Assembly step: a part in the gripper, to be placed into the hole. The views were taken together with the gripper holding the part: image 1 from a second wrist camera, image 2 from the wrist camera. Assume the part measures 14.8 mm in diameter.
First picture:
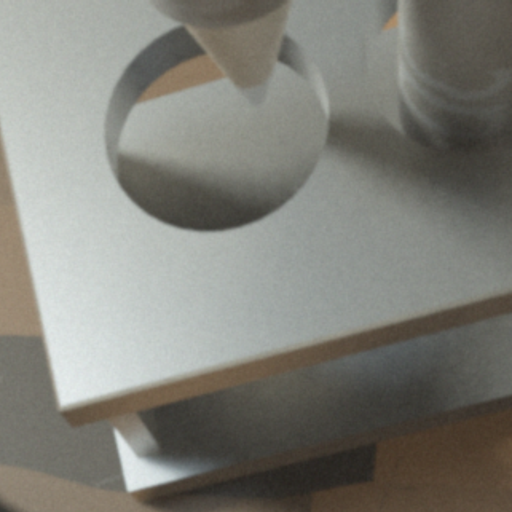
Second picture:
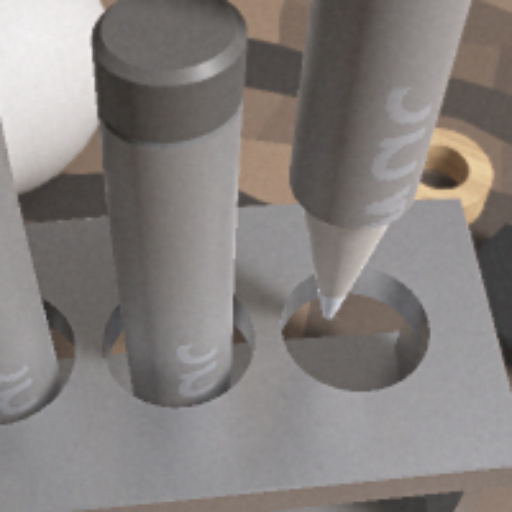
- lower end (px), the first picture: (256,99)
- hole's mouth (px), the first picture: (214,123)
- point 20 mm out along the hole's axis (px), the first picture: (186,19)
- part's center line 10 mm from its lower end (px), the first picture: (246,47)
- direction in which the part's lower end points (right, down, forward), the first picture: [0.21, 0.12, 0.97]
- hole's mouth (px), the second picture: (355,326)
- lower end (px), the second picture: (328,314)
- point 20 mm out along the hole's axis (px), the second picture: (375,238)
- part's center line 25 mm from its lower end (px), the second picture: (350,196)
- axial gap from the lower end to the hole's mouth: 3 mm
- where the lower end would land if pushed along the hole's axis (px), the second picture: (326,326)
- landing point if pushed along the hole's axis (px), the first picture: (259,113)
